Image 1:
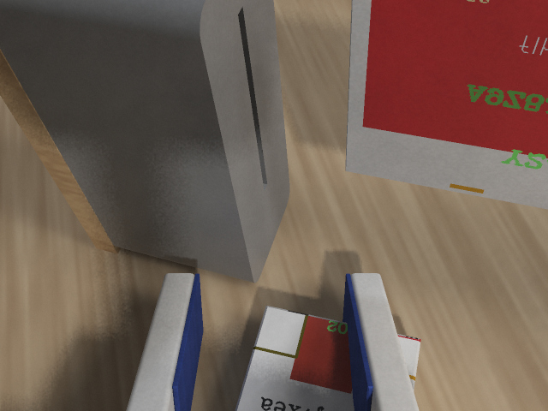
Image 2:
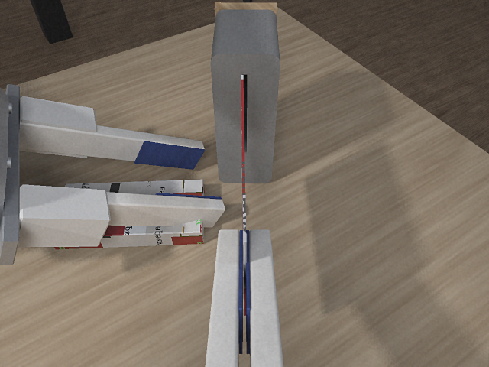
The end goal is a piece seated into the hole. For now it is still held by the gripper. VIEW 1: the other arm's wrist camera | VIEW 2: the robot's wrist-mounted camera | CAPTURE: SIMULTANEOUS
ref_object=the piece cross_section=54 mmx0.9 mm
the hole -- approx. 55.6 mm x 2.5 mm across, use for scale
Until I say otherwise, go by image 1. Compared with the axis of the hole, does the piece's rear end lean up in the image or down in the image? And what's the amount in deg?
Up, 1°
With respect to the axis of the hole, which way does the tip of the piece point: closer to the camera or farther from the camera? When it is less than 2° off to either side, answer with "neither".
neither
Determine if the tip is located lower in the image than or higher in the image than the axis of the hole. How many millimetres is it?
Higher, 9.7 mm
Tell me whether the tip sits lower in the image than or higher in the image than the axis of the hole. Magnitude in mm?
Higher, 9.7 mm
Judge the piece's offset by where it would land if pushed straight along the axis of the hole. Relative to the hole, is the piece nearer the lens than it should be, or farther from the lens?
Nearer
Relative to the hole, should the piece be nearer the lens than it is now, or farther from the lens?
Farther
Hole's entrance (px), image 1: (255, 114)
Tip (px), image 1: (348, 83)
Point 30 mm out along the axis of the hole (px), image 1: (388, 140)
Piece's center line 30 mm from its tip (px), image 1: (510, 108)
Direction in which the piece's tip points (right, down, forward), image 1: [-0.95, -0.20, 0.23]
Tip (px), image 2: (242, 122)
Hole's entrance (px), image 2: (244, 117)
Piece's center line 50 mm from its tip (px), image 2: (243, 203)
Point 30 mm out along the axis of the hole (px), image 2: (244, 157)
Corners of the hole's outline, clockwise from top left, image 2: (242, 74), (247, 74), (246, 153), (242, 153)
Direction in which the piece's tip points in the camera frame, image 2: [-0.01, -0.76, 0.65]
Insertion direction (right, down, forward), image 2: [0.01, -0.76, 0.65]
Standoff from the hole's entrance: 21.1 mm
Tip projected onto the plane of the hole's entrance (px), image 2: (242, 95)
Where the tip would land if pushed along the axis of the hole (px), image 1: (246, 65)
